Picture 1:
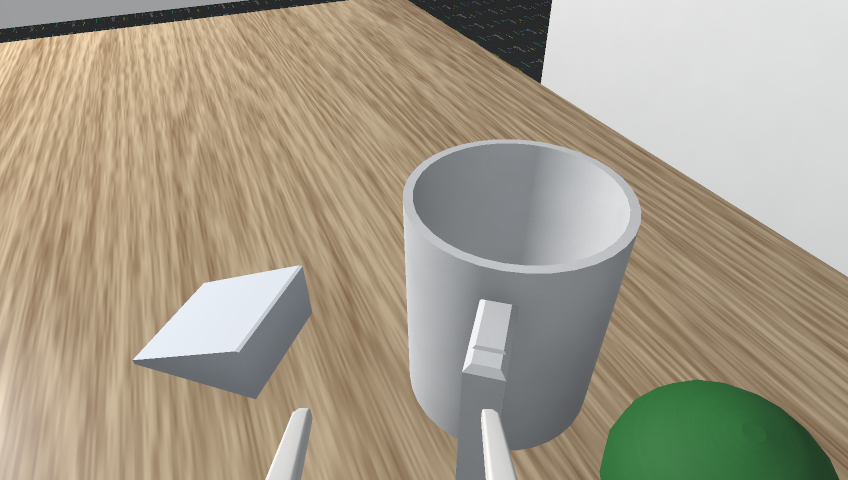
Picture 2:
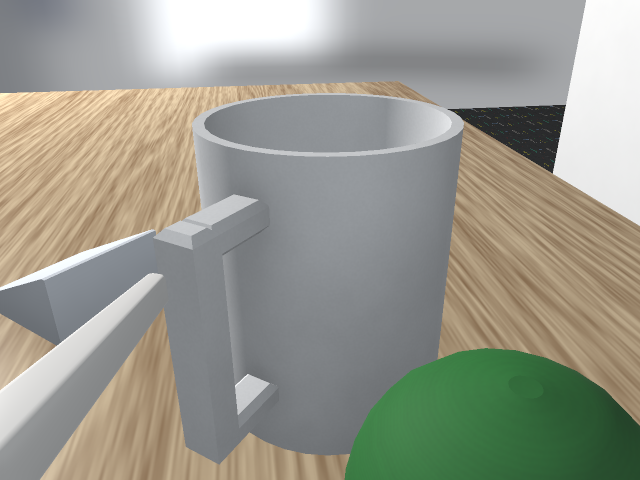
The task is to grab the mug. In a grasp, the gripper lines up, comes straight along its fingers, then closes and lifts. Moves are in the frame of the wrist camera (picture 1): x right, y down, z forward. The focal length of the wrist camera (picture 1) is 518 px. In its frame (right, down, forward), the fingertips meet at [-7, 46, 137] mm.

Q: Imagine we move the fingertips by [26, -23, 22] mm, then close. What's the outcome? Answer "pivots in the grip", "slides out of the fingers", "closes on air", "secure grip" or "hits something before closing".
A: secure grip
